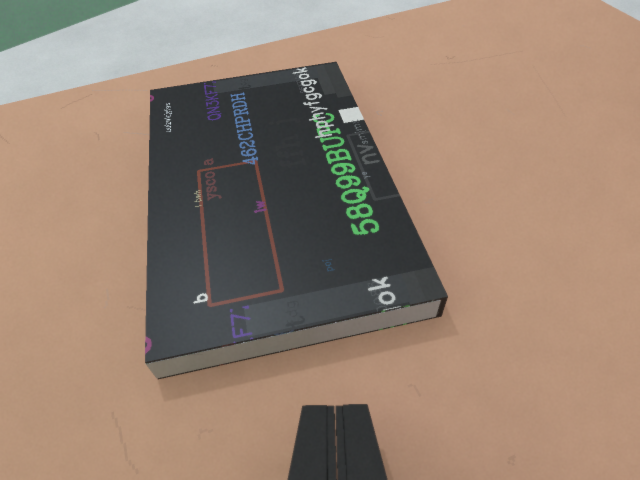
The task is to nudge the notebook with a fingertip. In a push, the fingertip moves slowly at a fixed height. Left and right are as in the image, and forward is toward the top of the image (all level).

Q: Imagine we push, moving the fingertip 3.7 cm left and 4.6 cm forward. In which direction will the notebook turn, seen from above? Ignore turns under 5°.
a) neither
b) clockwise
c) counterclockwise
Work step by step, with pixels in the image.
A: The push goes from (335, 430) to (215, 281).
In the image, it goes mostly up.
The center of mass is at (268, 182).
The push's line passes left of the center of mass.
Pushing up, left of the center of mass, turns it clockwise.
Answer: b

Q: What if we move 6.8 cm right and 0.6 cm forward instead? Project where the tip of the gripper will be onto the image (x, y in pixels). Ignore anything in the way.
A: (602, 401)
